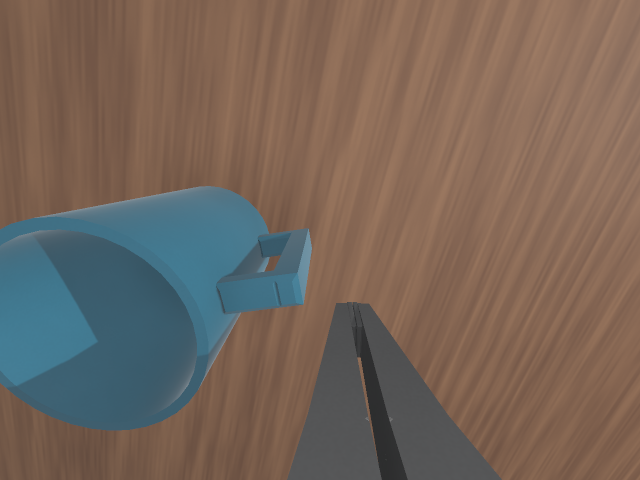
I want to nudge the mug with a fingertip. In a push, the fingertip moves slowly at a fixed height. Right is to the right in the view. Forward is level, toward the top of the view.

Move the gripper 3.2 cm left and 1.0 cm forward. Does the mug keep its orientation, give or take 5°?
No.

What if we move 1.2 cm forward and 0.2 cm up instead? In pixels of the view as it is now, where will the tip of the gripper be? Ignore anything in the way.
[353, 288]

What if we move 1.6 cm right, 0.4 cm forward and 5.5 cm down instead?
[370, 256]

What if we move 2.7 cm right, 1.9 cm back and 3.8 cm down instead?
[395, 308]
